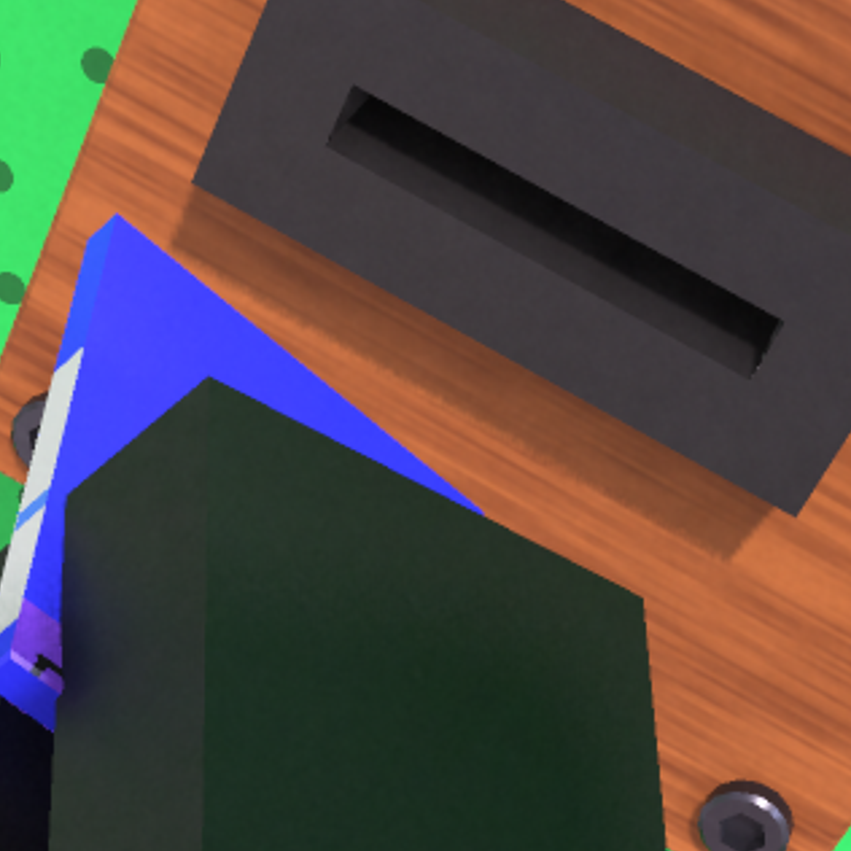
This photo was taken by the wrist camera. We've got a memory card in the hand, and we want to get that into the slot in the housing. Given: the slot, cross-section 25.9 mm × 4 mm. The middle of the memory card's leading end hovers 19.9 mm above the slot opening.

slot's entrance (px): [552, 232]
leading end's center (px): [292, 378]
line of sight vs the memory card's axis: 35 degrees
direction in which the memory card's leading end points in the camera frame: [0.09, -0.65, 0.76]
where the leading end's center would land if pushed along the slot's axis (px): [417, 217]
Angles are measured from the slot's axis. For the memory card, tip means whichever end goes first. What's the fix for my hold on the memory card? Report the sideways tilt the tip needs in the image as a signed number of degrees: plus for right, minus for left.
15°
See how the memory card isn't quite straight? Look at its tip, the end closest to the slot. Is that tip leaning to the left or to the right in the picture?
Left
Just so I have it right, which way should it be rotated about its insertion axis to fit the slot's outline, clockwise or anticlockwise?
Anticlockwise
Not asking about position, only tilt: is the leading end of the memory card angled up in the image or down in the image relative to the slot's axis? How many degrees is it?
up, 7 degrees
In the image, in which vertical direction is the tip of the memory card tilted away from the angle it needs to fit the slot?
Up
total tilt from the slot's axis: 17 degrees
